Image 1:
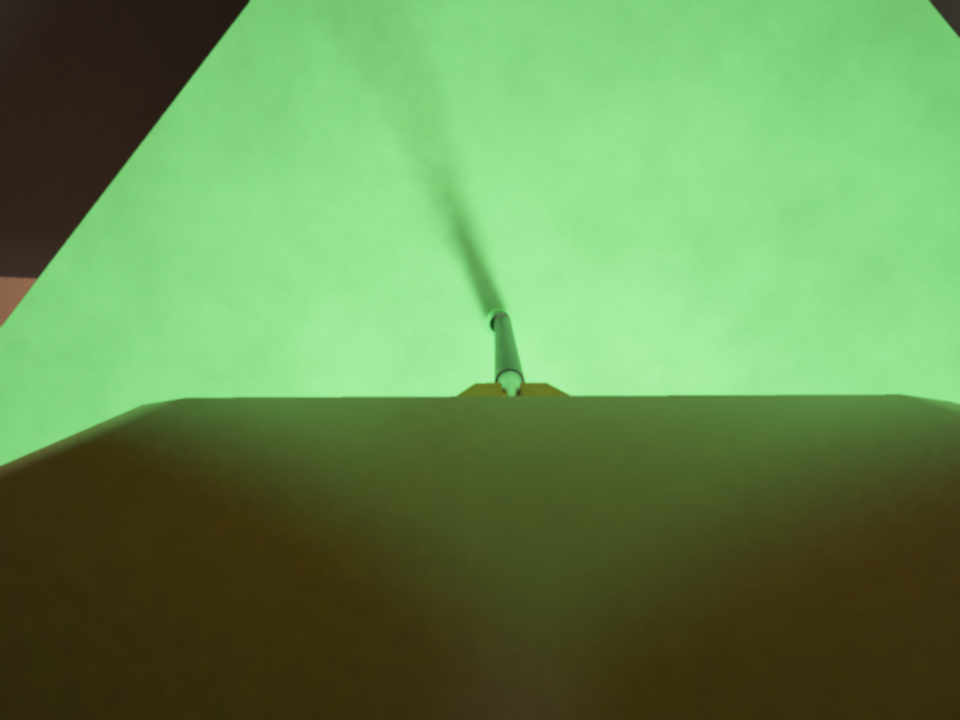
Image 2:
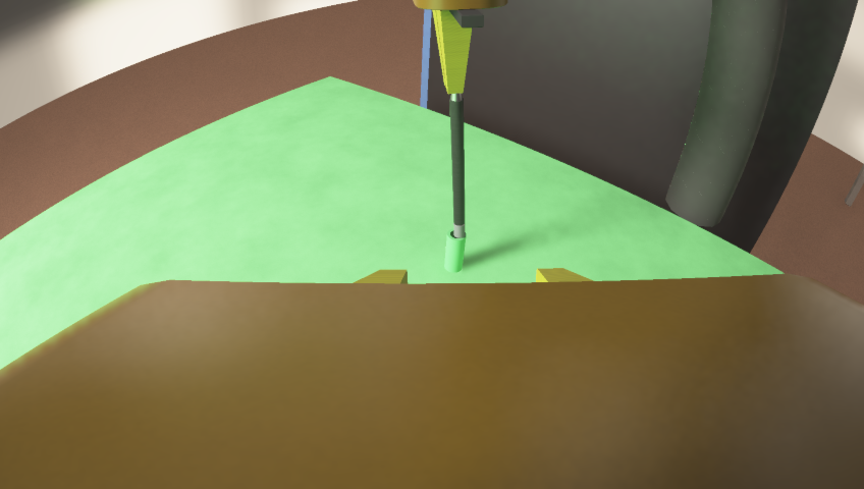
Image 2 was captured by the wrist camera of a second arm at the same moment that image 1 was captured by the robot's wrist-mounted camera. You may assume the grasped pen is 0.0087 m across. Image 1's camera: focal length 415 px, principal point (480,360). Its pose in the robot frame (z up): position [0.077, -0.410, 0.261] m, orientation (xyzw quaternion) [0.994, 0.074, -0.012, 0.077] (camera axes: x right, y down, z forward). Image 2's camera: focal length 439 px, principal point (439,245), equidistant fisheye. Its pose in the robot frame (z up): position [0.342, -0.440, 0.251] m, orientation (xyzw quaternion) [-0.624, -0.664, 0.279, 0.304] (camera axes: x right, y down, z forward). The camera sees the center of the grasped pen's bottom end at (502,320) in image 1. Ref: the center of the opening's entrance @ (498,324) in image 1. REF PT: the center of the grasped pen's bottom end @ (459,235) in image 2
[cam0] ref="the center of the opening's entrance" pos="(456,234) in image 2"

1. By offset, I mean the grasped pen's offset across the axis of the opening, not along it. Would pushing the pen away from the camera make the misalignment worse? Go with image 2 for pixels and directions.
No

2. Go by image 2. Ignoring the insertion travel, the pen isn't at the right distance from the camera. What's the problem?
It's too close to the camera.

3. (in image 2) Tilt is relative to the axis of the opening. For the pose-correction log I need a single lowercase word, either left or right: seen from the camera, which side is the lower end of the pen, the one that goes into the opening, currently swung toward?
right

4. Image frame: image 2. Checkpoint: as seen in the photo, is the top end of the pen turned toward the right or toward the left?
left

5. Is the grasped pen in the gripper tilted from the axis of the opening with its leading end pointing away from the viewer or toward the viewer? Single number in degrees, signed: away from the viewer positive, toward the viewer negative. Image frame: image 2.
1

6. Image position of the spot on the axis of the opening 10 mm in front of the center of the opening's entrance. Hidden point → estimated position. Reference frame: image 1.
(498,325)

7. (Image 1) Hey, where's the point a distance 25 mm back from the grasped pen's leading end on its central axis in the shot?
(503,328)

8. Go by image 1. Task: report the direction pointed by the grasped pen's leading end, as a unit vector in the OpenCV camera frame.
[0.03, -0.25, 0.97]

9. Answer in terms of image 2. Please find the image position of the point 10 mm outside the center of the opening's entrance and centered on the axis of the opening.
(457,224)

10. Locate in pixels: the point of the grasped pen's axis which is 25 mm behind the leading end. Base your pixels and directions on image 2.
(459,209)

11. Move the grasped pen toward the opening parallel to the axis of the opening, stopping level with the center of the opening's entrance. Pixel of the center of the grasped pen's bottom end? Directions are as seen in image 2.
(459,235)

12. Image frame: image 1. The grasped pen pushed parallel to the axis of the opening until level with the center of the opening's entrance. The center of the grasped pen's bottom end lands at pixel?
(502,320)
